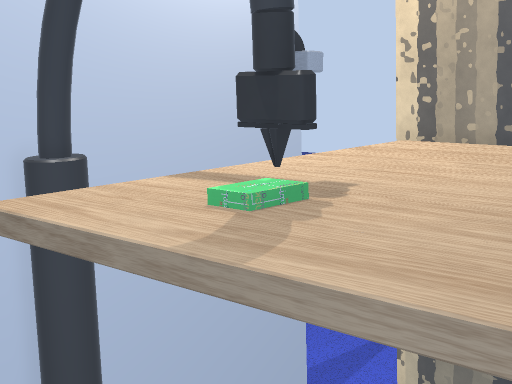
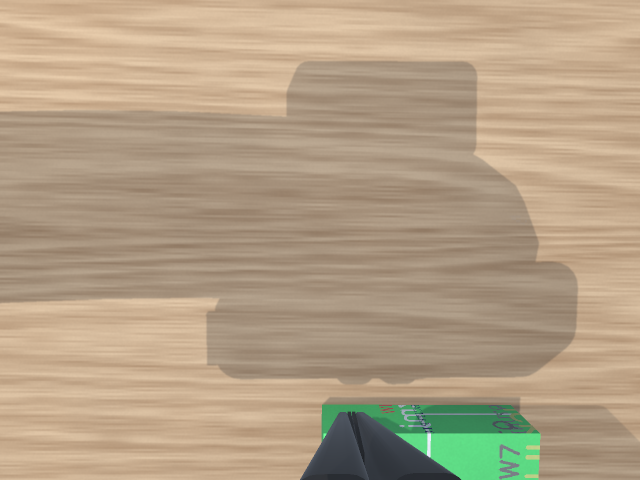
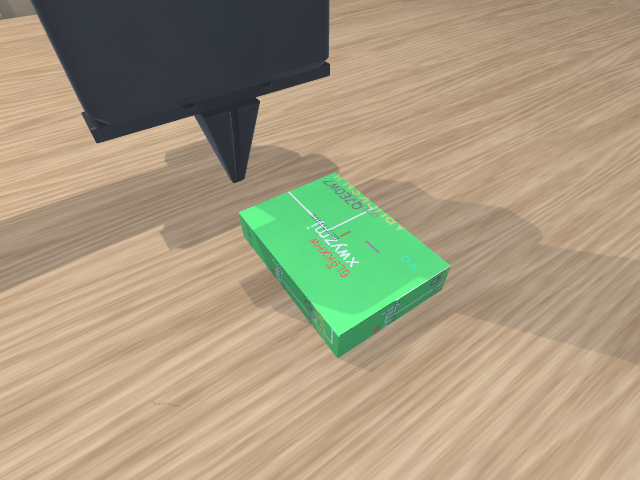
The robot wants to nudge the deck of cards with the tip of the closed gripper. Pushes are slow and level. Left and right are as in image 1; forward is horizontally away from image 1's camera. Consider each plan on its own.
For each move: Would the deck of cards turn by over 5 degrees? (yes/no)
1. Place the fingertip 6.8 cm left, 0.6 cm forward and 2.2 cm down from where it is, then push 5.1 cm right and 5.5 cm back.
yes
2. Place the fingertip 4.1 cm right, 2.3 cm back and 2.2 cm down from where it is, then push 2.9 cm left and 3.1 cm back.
yes
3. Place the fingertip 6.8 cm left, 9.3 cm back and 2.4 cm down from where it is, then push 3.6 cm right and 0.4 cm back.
yes
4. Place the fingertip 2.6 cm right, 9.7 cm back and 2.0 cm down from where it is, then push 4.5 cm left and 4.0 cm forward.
no
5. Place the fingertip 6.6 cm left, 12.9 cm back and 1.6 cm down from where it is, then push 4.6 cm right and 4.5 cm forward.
yes
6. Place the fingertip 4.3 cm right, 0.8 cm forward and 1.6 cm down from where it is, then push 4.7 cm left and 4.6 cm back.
no
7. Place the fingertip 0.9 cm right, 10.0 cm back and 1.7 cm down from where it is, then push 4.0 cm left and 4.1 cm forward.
yes
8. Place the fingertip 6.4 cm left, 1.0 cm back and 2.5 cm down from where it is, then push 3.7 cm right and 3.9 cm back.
no
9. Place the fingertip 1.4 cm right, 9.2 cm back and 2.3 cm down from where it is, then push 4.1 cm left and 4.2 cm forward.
no
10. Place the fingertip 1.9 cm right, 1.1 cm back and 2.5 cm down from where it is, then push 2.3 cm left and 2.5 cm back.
no
